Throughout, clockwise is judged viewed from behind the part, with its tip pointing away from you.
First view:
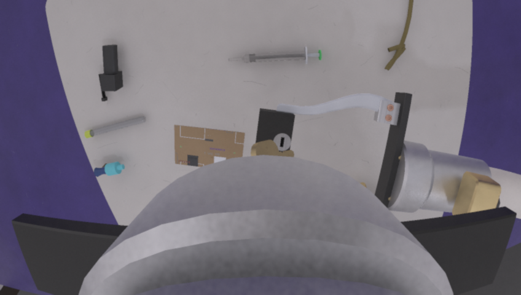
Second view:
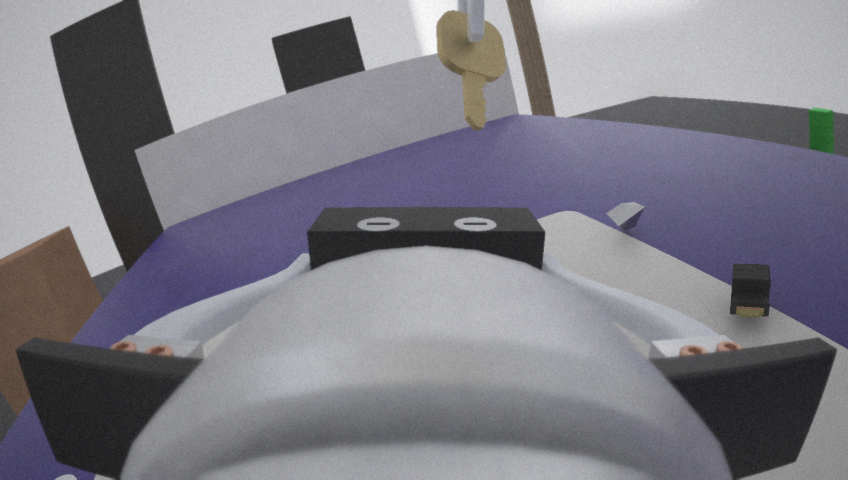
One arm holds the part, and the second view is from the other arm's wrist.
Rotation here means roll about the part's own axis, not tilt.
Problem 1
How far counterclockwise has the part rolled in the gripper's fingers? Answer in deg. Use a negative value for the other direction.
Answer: 17
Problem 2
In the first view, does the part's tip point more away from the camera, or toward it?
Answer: away
